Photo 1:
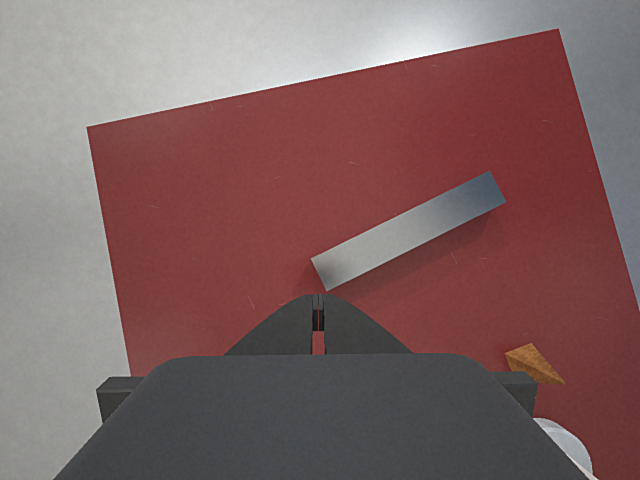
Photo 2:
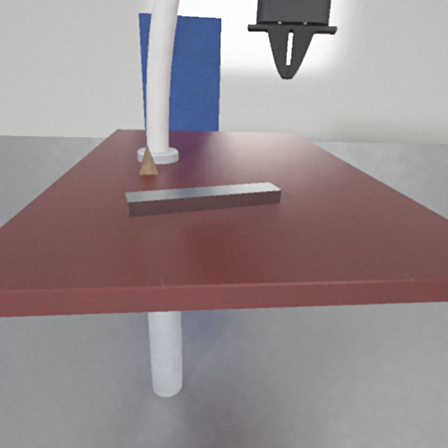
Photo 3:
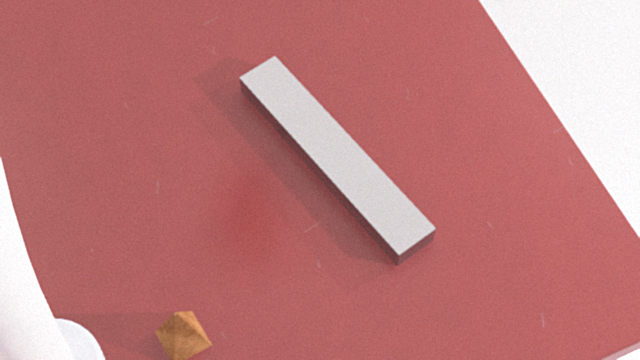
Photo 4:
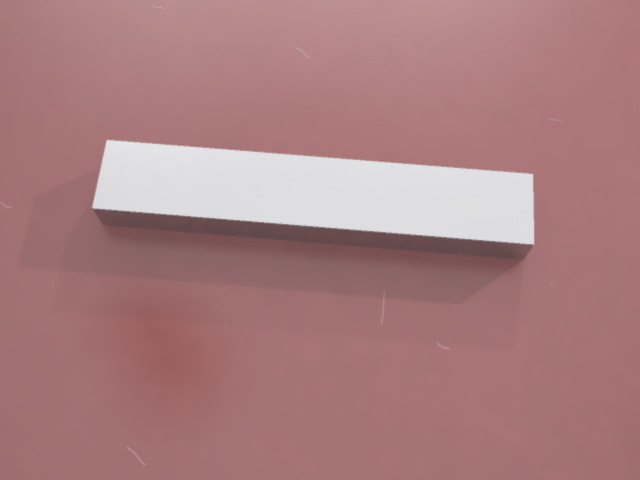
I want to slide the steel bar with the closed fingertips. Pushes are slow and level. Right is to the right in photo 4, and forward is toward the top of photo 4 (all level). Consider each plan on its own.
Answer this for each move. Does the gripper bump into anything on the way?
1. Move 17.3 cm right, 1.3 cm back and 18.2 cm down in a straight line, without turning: Yes.
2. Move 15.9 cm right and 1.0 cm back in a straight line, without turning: No.
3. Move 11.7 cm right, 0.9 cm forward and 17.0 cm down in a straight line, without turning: Yes.
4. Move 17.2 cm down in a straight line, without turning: Yes.
